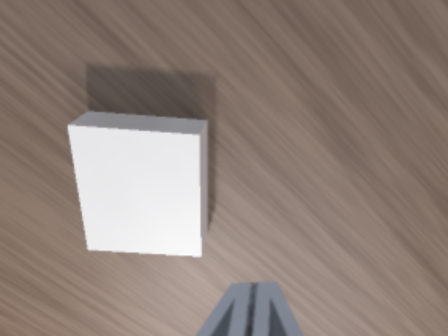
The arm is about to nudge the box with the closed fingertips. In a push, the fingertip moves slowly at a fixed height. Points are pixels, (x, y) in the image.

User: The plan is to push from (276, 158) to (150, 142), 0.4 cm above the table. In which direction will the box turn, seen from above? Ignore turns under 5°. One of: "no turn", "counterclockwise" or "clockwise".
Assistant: counterclockwise
